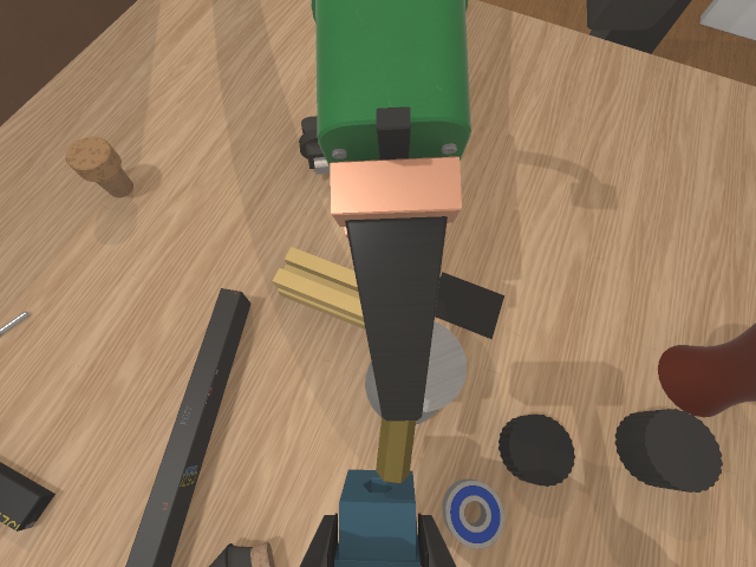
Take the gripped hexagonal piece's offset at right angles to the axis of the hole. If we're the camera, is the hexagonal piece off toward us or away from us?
toward us
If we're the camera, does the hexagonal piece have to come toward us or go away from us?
away from us
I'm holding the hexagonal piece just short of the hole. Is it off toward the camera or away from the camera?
It's off toward the camera.
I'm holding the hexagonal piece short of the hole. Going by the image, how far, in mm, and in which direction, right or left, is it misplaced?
5.0 mm, right
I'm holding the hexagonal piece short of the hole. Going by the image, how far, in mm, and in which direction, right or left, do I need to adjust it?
5.0 mm, left
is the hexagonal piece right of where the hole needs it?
yes
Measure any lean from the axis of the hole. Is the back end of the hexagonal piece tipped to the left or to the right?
right
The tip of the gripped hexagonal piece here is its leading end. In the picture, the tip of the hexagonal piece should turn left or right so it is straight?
right
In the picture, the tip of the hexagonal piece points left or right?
left
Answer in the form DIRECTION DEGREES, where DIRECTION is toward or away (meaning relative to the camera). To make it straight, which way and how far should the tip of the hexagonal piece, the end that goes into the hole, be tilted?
toward 9
